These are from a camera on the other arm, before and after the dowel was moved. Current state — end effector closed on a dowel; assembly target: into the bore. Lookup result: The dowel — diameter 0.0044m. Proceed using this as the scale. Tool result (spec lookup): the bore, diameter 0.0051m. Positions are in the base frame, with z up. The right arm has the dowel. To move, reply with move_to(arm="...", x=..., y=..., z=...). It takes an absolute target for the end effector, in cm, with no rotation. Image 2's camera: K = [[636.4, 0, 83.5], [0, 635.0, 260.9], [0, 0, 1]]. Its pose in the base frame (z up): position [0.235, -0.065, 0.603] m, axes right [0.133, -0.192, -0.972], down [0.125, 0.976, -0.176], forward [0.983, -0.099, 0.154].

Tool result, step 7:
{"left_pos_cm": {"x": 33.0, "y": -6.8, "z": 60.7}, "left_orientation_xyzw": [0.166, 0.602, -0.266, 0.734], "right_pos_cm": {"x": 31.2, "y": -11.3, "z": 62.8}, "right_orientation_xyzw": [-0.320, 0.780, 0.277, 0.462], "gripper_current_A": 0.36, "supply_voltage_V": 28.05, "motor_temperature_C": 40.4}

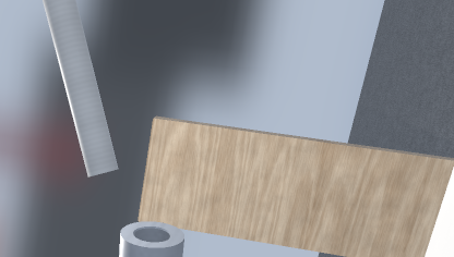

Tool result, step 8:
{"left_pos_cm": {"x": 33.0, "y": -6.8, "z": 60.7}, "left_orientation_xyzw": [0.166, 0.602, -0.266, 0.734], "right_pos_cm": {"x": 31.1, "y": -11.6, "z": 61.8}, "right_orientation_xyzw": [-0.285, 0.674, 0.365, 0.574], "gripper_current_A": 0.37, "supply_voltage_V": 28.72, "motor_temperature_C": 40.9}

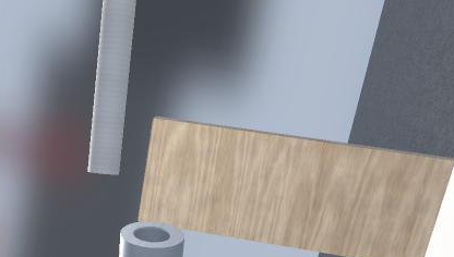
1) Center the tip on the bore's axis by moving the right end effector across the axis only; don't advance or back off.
move_to(arm="right", x=31.0, y=-11.6, z=61.1)
